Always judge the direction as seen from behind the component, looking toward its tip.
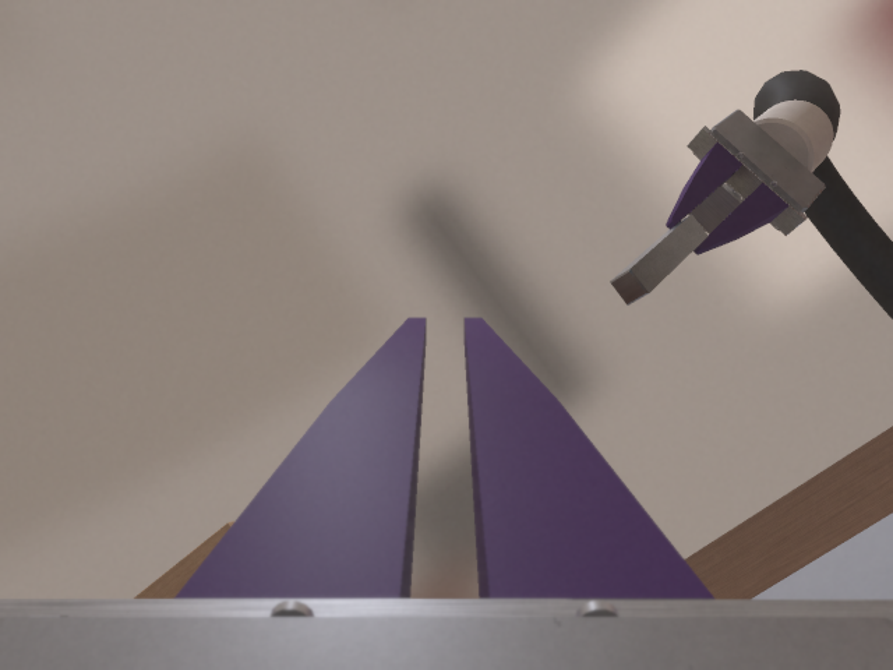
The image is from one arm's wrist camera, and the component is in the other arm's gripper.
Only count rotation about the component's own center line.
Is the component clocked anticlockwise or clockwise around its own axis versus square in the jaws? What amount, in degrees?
Anticlockwise, 11°
